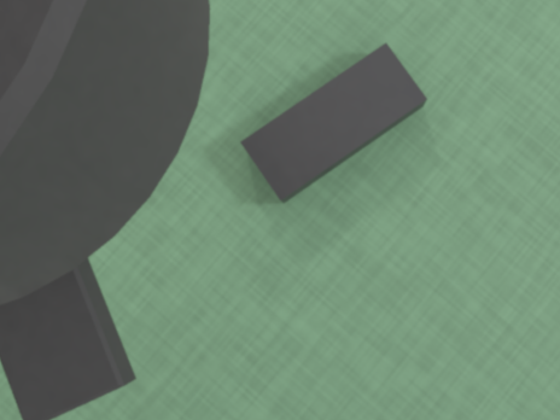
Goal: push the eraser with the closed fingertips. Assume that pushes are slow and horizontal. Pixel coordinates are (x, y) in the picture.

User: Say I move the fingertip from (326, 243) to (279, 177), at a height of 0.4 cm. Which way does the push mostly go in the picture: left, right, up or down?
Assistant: up

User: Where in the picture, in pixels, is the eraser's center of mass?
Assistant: (334, 123)

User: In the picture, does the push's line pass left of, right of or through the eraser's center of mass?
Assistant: Left of it

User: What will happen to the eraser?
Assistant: It slides, and turns clockwise by about 20° (seen from above).
